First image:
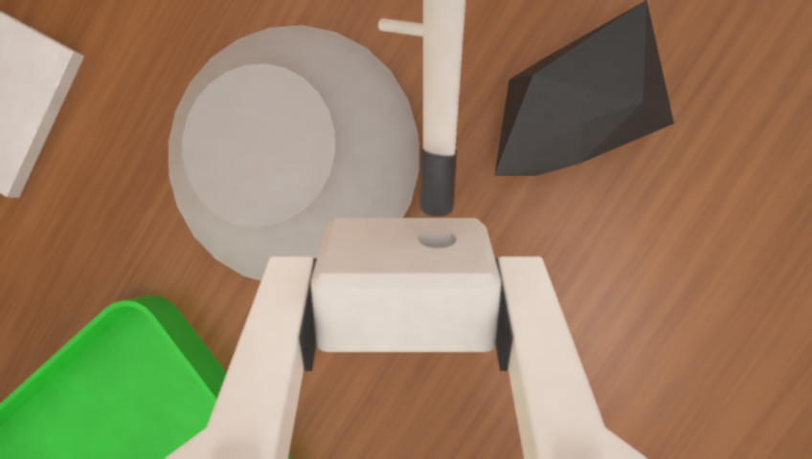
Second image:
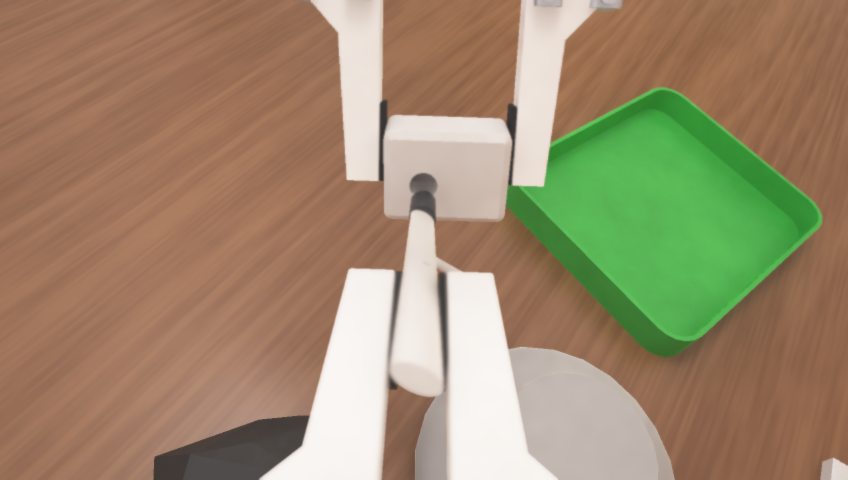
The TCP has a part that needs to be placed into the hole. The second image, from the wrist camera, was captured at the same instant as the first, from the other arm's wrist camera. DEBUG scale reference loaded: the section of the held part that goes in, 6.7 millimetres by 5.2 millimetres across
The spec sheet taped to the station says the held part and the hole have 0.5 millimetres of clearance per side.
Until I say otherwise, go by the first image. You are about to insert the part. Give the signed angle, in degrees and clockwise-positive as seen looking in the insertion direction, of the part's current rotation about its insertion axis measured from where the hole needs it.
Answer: +30°
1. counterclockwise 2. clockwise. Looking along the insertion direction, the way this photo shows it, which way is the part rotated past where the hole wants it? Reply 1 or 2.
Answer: 2
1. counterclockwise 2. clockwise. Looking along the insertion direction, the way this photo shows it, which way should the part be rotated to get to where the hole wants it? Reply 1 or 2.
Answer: 1
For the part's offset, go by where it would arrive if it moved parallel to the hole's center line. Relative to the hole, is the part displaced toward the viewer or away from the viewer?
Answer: Away from the viewer
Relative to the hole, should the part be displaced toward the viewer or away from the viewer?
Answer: Toward the viewer
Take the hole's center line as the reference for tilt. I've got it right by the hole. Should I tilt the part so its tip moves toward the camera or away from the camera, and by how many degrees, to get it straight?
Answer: Tip toward the camera, 5°
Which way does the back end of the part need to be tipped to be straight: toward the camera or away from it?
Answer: The back end needs to be tipped away from the camera.
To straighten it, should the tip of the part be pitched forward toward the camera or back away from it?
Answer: The tip should be pitched forward toward the camera.
